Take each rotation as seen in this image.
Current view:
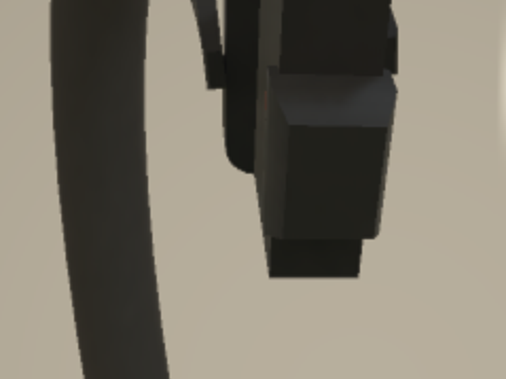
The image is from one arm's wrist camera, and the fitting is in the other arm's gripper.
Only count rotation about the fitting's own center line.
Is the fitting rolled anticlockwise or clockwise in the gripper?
clockwise
